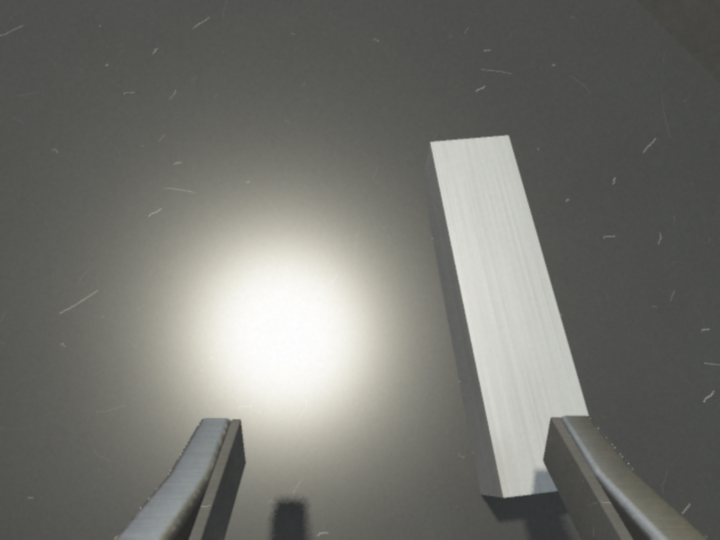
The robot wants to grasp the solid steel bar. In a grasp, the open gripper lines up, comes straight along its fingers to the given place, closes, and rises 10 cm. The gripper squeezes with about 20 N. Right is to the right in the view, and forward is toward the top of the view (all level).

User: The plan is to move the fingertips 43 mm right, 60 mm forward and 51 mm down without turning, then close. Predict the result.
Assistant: It's held firmly, and lifts cleanly.
